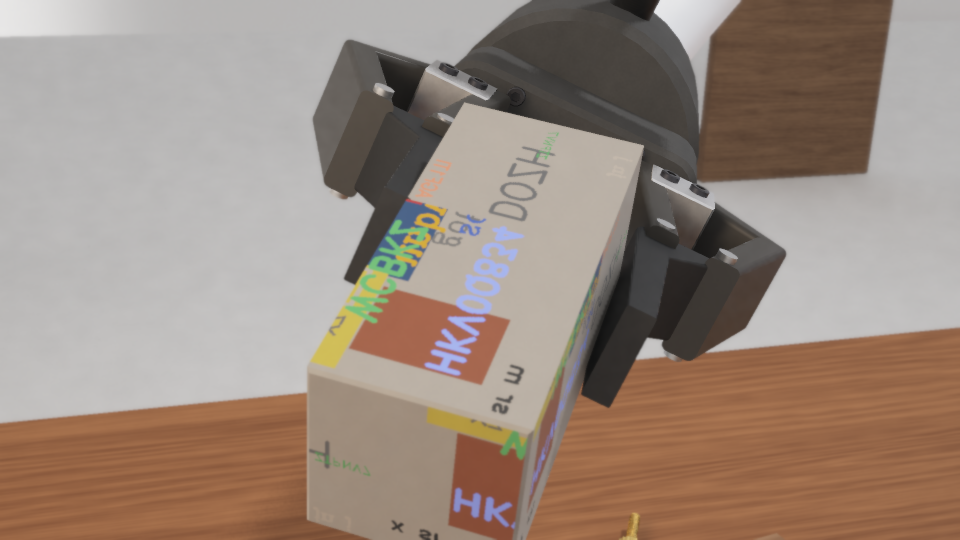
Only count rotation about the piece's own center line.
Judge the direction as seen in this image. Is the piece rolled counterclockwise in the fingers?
Yes
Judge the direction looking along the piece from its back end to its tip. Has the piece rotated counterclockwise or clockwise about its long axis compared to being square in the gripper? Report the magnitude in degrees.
Clockwise, 15°
